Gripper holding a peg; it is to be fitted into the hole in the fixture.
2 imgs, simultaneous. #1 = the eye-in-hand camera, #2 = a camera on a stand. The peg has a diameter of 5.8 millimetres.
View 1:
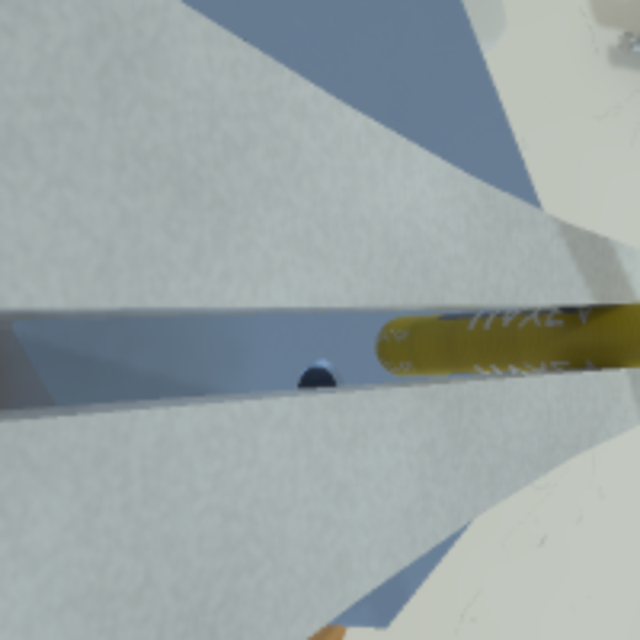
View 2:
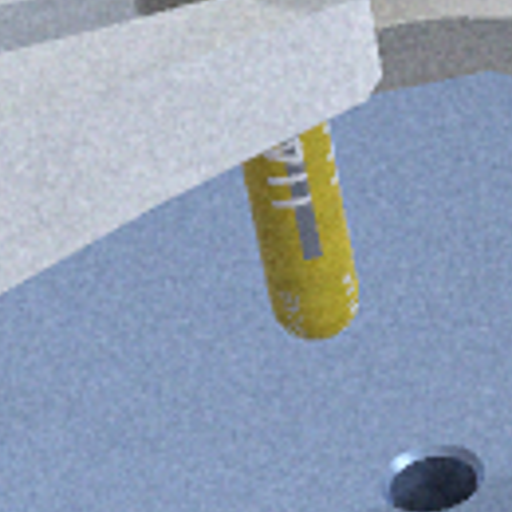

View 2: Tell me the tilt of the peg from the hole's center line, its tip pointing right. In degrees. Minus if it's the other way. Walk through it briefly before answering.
Tip at (321, 331)
10 mm back along its center line: (297, 209)
If it were straight, that would be at (297, 209)
The difference has a component of 0.0 px right
At about 15.81 px/mm, that's 0.0 / 15.81 = 0.0 mm
Its rear end leans asin(0.0 / 10) = 0° that way
So: 0
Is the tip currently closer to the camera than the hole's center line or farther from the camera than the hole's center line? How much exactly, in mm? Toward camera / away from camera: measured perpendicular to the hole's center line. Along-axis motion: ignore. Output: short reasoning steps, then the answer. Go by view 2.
View 2: tip at (321, 331), hole at (432, 478)
View 1: tip at (382, 347), hole at (321, 395)
Let g be the gap along the axis, d the offset away from view 2's camera, and s the offset to the right in view 2
s ≈ -5.4 mm
In view 2 it looks 11.0 mm out along the axis: 0.77 g + 0.64 d + 0.01 s = 11.0
In view 1 it looks -4.4 mm across the axis (down is positive): -0.97 d + 0.25 s = -4.4
Solving: g = 11.7 mm, d = 3.1 mm
So: Farther, 3.1 mm
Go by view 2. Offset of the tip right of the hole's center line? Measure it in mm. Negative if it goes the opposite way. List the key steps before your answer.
Tip at (321, 331), hole at (432, 478)
Gap along the axis ≈ 11.7 mm
Pushed straight in, it lands at (348, 465)
Its miss has a component of 79.7 px left
Scale that way ≈ 14.85 px/mm
Offset = 79.7 / 14.85 = 5.4 mm
So: -5.4
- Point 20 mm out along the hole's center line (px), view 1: (481, 390)
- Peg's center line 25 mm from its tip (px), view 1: (602, 337)
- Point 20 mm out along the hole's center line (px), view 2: (390, 242)
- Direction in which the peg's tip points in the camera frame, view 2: [0.04, 0.82, 0.57]
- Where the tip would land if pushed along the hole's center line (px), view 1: (290, 351)
